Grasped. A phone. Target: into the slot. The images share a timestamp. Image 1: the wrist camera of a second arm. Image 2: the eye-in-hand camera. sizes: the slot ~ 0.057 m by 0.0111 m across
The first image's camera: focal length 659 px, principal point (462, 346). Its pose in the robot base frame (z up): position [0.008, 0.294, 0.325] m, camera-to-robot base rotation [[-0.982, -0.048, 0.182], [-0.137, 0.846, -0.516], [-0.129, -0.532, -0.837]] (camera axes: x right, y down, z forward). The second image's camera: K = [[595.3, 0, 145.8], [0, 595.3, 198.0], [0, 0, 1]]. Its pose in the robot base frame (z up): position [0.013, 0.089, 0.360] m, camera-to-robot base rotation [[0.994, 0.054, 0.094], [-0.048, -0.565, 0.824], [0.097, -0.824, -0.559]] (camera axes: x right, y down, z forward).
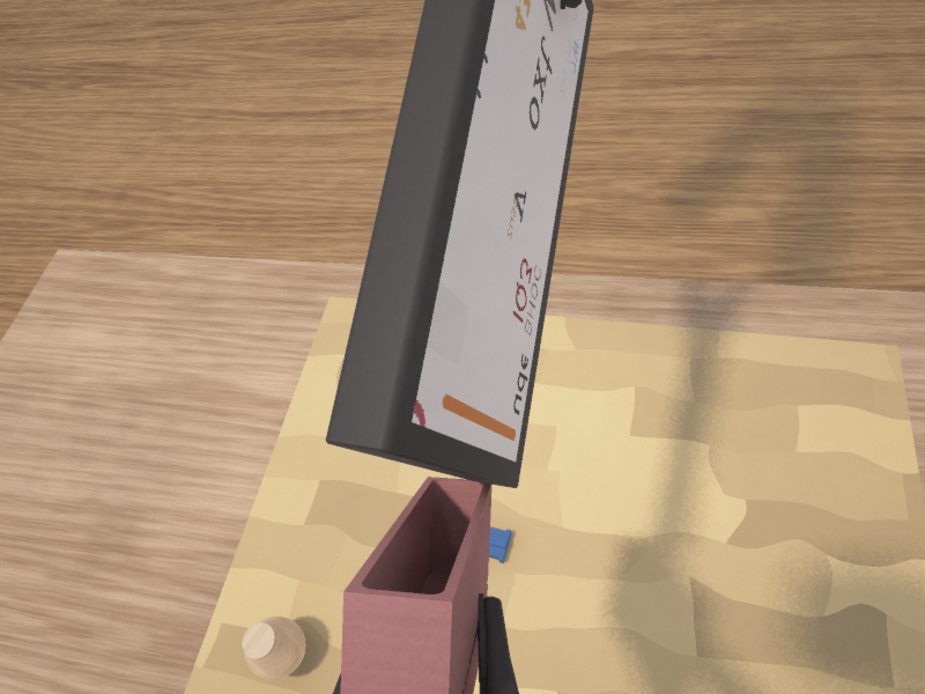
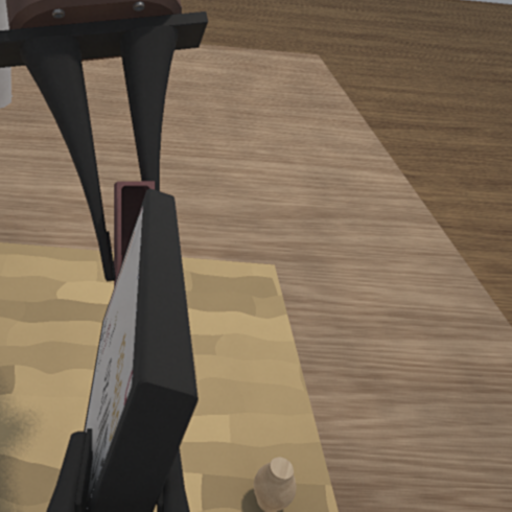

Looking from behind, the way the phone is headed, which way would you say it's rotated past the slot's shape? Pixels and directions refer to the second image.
Clockwise.

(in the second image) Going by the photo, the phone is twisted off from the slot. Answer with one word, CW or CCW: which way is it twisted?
CW

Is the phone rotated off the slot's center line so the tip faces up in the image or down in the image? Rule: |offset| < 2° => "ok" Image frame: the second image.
up

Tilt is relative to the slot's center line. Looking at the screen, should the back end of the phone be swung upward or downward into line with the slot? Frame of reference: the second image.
upward

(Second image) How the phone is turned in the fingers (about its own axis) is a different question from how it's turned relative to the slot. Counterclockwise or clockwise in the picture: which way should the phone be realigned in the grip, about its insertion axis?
counterclockwise

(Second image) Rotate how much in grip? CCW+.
+17.5°

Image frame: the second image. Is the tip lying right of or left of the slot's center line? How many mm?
0 mm

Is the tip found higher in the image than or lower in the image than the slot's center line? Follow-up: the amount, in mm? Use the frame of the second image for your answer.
0 mm

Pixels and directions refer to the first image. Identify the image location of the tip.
(440, 470)

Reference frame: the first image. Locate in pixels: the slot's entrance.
(436, 522)

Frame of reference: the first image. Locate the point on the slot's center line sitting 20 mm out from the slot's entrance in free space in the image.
(441, 406)

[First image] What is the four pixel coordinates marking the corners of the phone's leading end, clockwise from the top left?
(320, 442), (385, 452), (519, 489), (473, 481)

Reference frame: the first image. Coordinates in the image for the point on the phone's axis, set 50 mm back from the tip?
(489, 204)

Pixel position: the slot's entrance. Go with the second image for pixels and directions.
(136, 260)

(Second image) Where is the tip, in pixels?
(137, 262)

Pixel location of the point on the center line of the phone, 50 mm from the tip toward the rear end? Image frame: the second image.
(132, 331)

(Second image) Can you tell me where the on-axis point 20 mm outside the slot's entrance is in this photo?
(140, 266)

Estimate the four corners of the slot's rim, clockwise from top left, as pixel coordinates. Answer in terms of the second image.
(121, 185), (150, 185), (151, 336), (121, 336)

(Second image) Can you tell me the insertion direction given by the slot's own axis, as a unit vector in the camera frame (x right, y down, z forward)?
[-0.09, 0.01, 1.00]

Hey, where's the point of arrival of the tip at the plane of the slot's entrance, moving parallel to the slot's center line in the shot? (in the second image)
(135, 260)

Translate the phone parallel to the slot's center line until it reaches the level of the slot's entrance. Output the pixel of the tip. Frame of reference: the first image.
(438, 522)

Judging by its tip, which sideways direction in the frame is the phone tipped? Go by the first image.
Left

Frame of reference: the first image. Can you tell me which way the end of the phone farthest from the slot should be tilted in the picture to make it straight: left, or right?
Left
